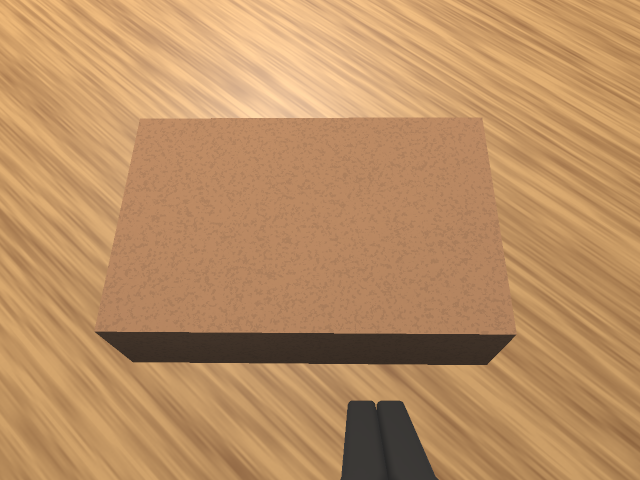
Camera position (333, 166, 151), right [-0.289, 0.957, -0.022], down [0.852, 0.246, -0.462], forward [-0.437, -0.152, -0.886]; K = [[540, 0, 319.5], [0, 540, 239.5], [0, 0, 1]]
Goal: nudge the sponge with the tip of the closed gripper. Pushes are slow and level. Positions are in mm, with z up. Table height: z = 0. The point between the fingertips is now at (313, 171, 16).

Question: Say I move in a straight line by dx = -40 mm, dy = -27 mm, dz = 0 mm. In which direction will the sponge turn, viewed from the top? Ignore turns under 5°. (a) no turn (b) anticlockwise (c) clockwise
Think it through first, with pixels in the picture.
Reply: The push goes from (375, 437) to (316, 261).
In the picture, it goes mostly up.
The center of mass is at (308, 238).
The push's line passes through the center of mass.
Pushing up, through the center of mass, slides it with almost no turn.
Answer: a

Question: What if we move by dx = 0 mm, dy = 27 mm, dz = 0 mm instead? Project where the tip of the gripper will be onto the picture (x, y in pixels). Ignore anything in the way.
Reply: (490, 474)

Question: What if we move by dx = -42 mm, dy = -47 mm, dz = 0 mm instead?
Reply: (249, 238)
